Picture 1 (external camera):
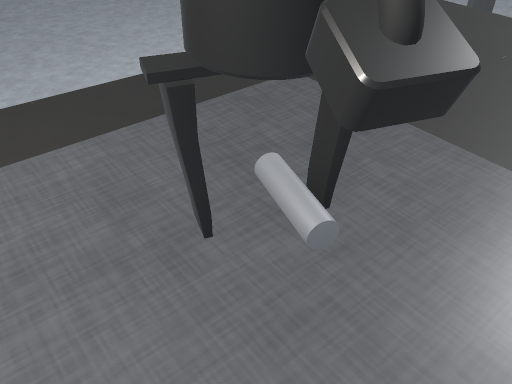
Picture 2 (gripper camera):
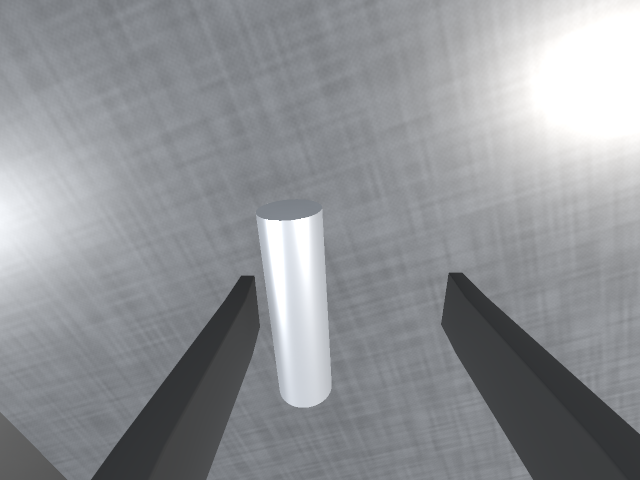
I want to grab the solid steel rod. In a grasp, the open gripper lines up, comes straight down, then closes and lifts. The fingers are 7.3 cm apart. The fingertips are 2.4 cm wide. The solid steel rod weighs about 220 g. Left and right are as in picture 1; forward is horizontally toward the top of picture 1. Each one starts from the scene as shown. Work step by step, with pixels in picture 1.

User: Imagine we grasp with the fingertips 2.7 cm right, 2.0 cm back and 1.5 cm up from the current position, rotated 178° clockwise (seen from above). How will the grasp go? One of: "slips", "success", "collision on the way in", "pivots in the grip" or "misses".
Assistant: Open fingertips: (251, 229) and (361, 199)
Their height above the table: 1.8 cm
Way in: clear.
The fingers overlap it by 0.4 cm from their tips.
They meet a corner or a slope.
That's too steep for friction to hold.
Answer: slips

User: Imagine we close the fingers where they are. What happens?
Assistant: Open fingertips: (207, 224) and (313, 198)
Their height above the table: 0.3 cm
Way in: clear.
The fingers overlap it by 1.8 cm from their tips.
Width at the pads: 2.0 cm
Once gripped, the pads press on it head-on.
Weight: about 220 g
Center of mass: (293, 197), 0.2 cm horizontally from the middle of where it's gripped
The pads can hold that.
Answer: It's held firmly, and lifts cleanly.

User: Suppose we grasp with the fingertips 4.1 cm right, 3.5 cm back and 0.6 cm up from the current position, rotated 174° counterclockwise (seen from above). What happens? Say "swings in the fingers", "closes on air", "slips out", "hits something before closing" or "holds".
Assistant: Open fingertips: (274, 254) and (393, 232)
Their height above the table: 0.9 cm
Way in: clear.
The fingers overlap it by 1.3 cm from their tips.
Width at the pads: 2.1 cm
Once gripped, the pads press on it about 5° from head-on.
Weight: about 220 g
Center of mass: (293, 197), 3.7 cm horizontally from the middle of where it's gripped
The pads can hold that.
Answer: holds

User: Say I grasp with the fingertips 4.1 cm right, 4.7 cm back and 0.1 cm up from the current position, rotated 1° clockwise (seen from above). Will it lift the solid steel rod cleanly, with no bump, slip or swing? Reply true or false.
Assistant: Open fingertips: (276, 281) and (393, 248)
Their height above the table: 0.4 cm
Way in: clear.
Between the pads: nothing. They close 0.6 cm to the side of it.
Answer: false
